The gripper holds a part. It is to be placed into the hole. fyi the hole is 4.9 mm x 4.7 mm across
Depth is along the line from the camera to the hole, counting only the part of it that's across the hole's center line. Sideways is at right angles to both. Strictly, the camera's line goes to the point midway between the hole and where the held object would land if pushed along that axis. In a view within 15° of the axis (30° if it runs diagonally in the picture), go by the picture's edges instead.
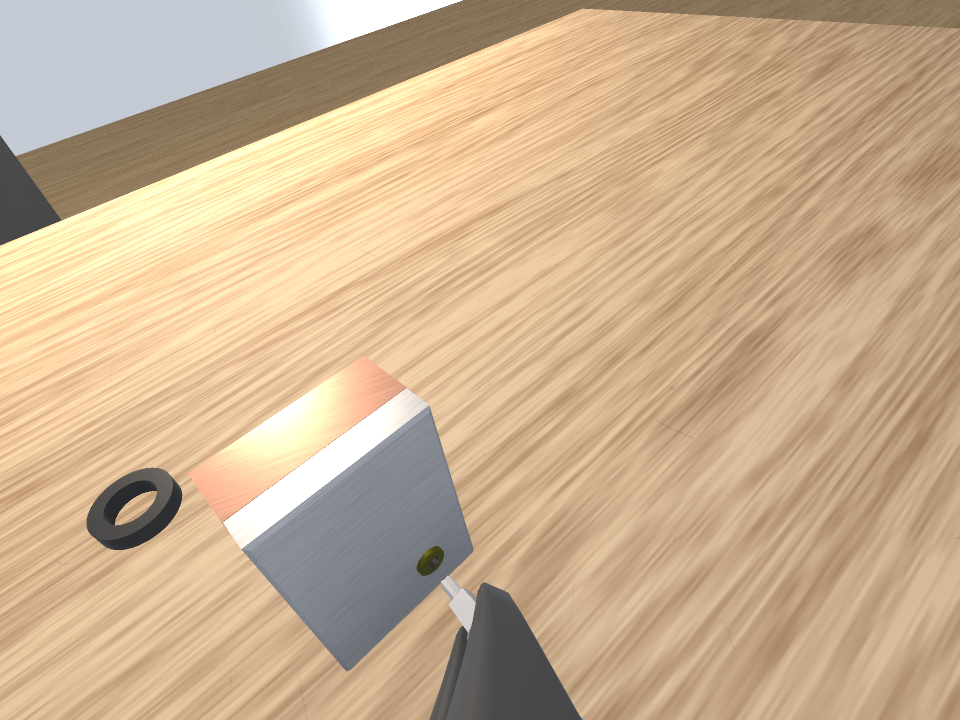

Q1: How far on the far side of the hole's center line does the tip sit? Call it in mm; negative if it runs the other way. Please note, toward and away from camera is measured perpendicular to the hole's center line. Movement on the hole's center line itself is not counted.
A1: 0.4
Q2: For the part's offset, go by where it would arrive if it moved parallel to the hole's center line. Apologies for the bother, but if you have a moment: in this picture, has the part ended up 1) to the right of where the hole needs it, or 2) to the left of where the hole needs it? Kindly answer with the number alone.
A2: 2
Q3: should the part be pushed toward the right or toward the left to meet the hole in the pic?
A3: toward the right
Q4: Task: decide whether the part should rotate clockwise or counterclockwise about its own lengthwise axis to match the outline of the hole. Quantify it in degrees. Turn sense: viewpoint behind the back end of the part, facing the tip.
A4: Unclear from this view: probably between 37 deg clockwise and 6 deg clockwise. I'd look again from closer, or from another side.
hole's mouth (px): (432, 563)
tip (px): (445, 581)
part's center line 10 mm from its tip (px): (467, 607)
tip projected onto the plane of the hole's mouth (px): (431, 566)
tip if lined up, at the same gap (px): (447, 578)
